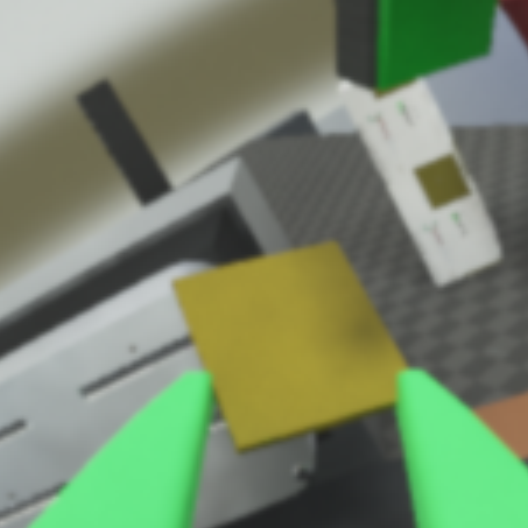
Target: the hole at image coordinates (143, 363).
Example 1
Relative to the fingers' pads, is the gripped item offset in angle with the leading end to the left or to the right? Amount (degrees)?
22 degrees left
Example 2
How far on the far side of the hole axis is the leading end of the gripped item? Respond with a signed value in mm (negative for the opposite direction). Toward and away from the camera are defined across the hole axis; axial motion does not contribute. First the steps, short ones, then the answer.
Leading end at (255, 262), hole at (143, 363)
Gap along the axis ≈ 7.4 mm
Pushed straight in, it lands at (257, 250)
Its miss has a component of 139.7 px nearer to the camera
Scale that way ≈ 3.95 px/mm
Offset = 139.7 / 3.95 = 35.4 mm
So: -35.4
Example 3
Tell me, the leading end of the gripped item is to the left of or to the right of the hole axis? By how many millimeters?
18.0 mm right
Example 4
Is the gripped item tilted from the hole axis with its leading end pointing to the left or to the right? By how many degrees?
29 degrees left
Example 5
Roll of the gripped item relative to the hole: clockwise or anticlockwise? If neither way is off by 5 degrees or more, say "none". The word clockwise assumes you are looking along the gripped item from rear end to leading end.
Clockwise
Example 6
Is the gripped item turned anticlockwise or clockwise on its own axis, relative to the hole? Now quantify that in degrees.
28 degrees clockwise
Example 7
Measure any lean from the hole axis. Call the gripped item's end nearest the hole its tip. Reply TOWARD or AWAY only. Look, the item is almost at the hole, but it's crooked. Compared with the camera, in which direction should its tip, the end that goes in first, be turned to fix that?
AWAY
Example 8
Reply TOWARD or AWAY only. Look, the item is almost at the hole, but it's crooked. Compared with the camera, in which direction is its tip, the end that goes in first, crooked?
TOWARD
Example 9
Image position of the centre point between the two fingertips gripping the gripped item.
(305, 390)
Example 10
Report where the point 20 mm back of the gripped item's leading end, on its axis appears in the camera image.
(289, 333)
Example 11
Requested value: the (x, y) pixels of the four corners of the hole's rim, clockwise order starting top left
(78, 389), (206, 325), (213, 336), (85, 399)
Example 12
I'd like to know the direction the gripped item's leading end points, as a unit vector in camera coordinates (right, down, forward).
[-0.36, -0.76, 0.54]
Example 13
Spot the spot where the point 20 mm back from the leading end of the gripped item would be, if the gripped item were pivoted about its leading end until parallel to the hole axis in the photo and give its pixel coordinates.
(249, 301)
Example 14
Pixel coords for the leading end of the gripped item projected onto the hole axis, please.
(138, 379)
